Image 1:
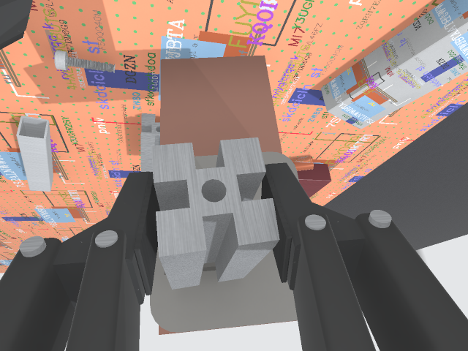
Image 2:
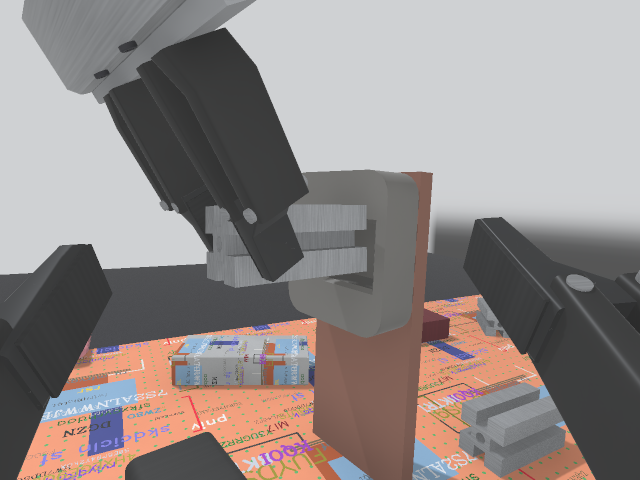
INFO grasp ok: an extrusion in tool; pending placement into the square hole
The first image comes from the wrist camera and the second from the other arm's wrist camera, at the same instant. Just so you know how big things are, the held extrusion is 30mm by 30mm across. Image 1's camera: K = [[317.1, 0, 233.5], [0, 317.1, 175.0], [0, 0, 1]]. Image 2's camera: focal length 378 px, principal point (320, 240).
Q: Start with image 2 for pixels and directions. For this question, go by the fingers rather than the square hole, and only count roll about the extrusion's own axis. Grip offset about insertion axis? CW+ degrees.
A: -4°

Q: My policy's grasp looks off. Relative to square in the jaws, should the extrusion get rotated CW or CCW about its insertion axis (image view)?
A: CW

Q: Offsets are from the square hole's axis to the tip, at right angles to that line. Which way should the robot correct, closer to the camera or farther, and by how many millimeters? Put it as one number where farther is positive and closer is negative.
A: +1.2 mm

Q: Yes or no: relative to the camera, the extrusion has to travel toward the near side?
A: No

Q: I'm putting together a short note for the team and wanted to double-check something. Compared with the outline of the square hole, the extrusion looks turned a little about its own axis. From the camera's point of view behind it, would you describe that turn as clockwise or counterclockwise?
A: Counterclockwise

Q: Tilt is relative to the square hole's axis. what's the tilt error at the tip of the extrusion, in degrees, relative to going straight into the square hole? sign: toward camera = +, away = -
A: +5°

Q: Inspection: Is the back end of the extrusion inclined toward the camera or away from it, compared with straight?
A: The back end is inclined 5° away from the camera.

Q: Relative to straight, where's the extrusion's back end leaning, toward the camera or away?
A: It's leaning away from the camera.

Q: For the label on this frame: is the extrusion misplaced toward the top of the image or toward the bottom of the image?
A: Top

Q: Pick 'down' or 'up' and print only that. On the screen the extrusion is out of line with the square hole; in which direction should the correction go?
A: down

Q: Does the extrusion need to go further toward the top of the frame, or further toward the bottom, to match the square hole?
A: Further toward the bottom
